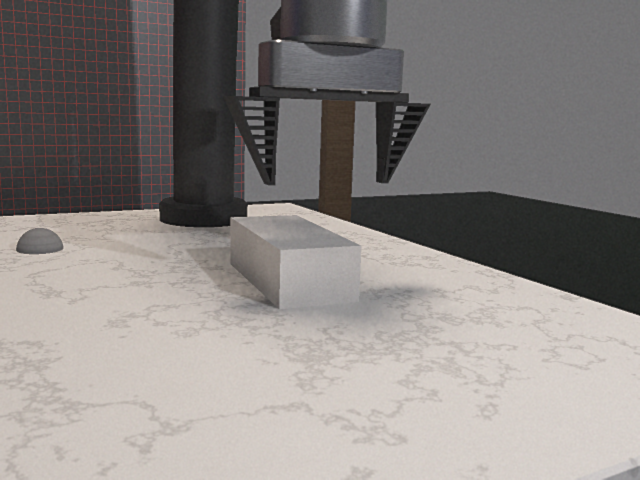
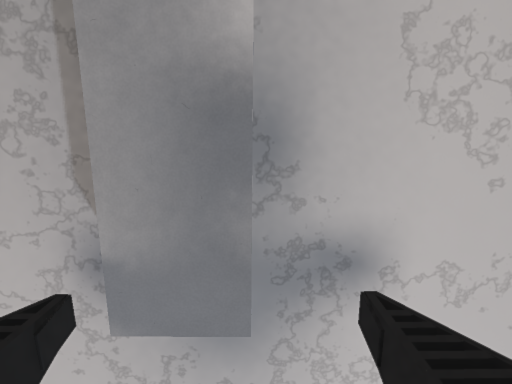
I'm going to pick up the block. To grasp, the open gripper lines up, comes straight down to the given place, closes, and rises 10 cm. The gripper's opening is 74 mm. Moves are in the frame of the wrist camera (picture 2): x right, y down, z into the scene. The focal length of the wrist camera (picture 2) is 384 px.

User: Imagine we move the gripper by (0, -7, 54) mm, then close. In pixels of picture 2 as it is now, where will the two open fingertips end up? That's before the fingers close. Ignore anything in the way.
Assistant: (138, 252) and (322, 250)

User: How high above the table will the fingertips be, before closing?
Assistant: 16 mm

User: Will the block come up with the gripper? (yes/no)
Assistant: no

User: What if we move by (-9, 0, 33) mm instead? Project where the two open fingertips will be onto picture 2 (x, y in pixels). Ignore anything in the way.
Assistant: (94, 280) and (308, 278)

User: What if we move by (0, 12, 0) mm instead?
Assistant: (74, 356) and (359, 353)

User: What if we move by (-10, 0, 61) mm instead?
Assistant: (120, 265) and (296, 263)

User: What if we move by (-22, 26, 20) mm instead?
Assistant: (33, 374) and (271, 372)
